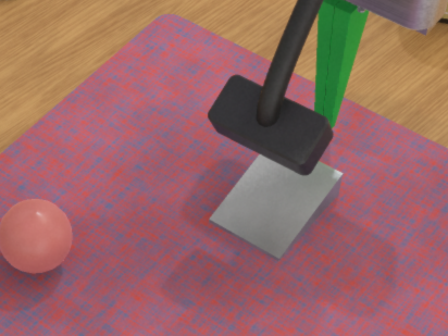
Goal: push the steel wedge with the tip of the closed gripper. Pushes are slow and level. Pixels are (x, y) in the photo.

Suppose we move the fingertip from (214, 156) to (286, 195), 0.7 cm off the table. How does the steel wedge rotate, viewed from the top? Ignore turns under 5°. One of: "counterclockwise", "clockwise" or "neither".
neither
